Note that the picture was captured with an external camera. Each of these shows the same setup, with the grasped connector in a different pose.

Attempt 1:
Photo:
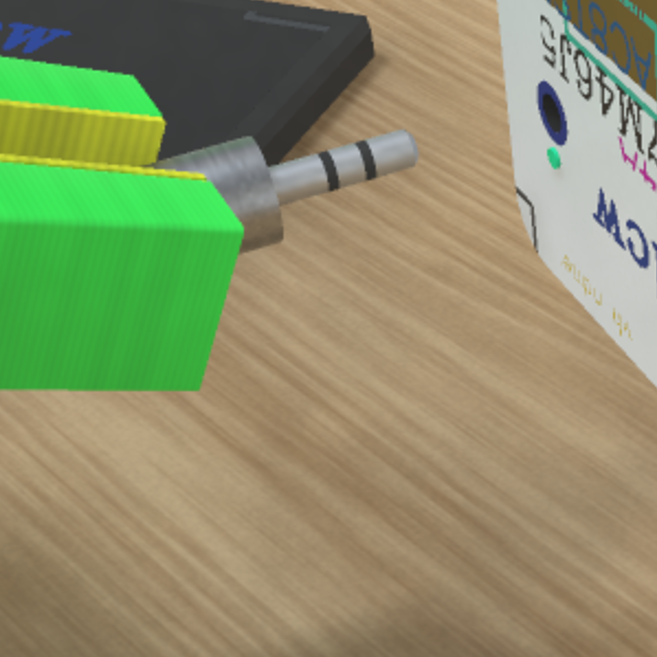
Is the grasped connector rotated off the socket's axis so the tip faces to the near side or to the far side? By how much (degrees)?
near side, 3°
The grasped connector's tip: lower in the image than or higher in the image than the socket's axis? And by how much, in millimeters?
higher, 1.0 mm
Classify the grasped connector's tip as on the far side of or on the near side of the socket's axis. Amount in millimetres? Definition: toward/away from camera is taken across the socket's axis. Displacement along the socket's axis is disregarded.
far side, 0.9 mm
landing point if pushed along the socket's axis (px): (545, 103)
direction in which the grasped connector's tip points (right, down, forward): [0.92, -0.31, 0.25]
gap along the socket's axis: 13.2 mm

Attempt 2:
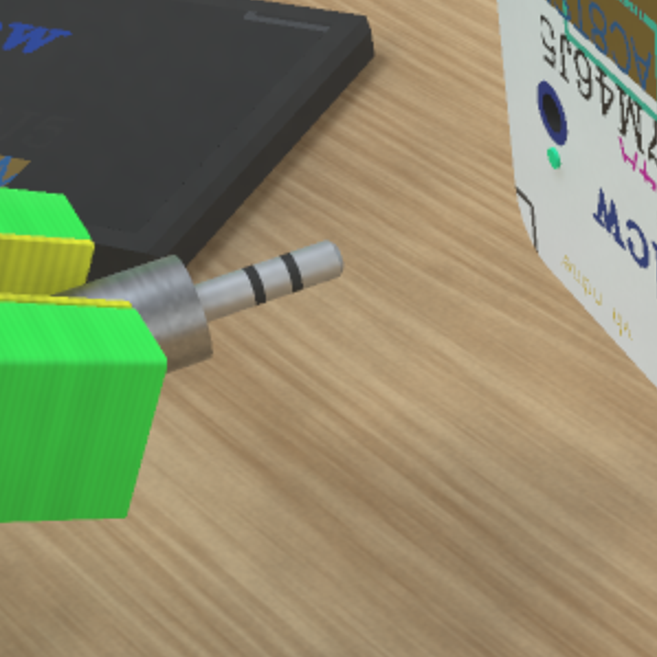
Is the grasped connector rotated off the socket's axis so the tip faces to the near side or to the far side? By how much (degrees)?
0°
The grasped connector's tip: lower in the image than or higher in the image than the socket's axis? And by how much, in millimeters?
lower, 6.1 mm
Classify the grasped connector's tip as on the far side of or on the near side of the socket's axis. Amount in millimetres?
far side, 3.1 mm
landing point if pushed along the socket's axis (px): (562, 180)
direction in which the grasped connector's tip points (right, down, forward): [0.89, -0.35, 0.29]
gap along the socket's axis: 22.5 mm

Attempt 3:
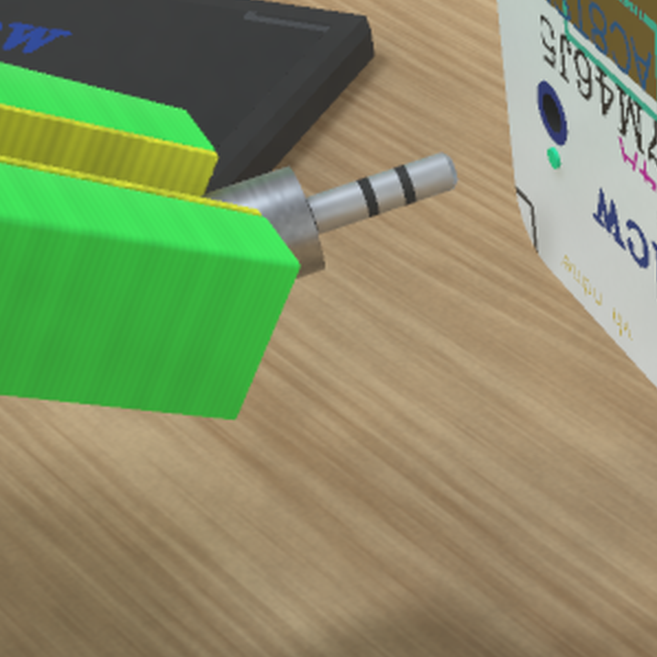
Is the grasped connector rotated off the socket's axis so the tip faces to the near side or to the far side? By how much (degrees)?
near side, 7°
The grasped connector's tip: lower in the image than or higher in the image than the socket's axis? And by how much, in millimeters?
lower, 1.9 mm
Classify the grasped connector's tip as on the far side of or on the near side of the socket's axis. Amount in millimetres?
far side, 1.3 mm
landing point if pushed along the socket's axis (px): (554, 135)
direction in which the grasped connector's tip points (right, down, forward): [0.92, -0.34, 0.17]
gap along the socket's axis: 10.2 mm

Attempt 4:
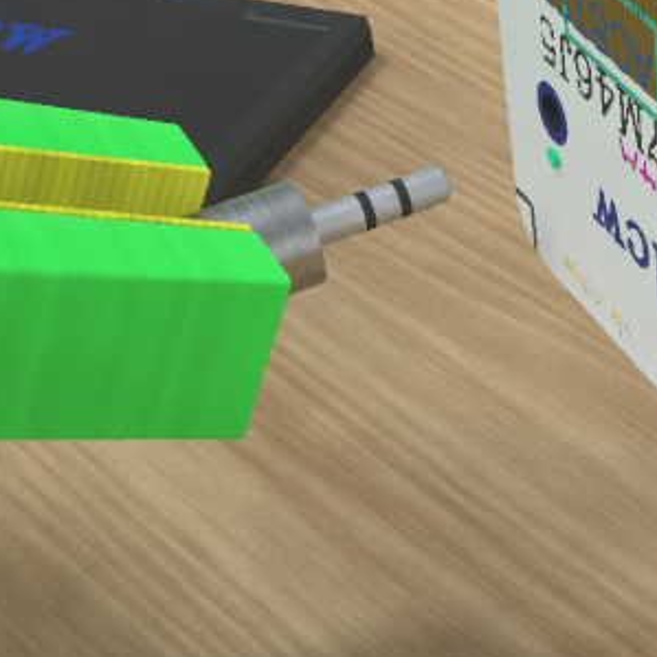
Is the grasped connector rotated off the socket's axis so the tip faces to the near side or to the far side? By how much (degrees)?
0°
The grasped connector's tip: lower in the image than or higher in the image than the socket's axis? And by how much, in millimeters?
lower, 2.8 mm
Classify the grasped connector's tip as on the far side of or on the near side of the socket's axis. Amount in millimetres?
far side, 2.2 mm
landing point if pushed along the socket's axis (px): (553, 146)
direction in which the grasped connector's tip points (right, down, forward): [0.89, -0.36, 0.28]
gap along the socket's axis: 10.9 mm

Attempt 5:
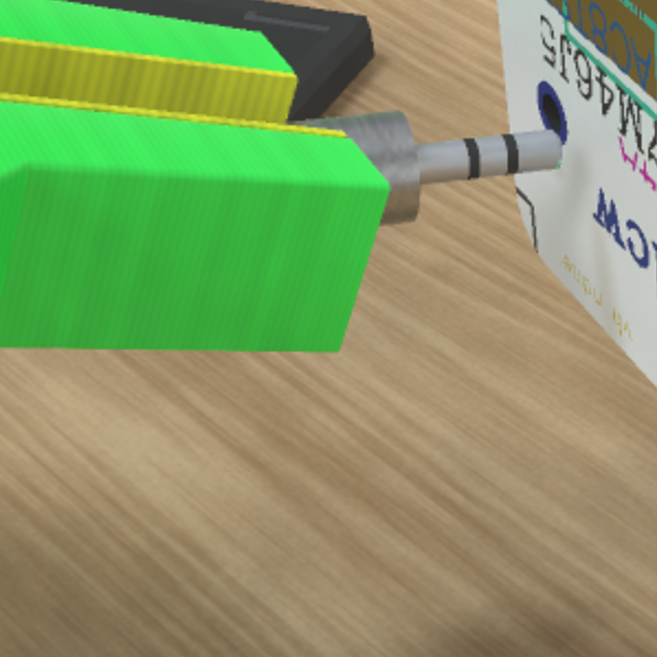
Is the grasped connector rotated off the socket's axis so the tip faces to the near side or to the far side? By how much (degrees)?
near side, 2°
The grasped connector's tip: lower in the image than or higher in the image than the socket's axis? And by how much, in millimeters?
lower, 3.1 mm
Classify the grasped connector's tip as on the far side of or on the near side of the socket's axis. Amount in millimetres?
near side, 5.8 mm
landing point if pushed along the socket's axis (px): (584, 139)
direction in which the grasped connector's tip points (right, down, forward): [0.95, -0.16, 0.28]
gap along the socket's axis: 2.7 mm
